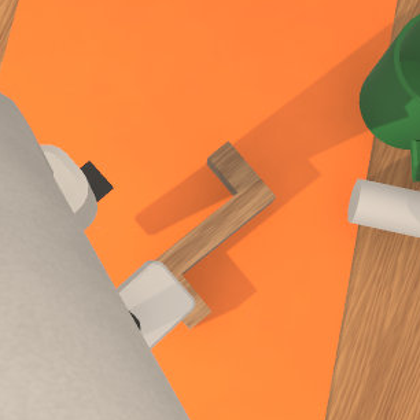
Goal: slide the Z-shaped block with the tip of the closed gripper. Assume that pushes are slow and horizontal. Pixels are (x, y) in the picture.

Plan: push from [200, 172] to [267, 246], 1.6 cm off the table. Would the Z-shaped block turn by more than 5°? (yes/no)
yes
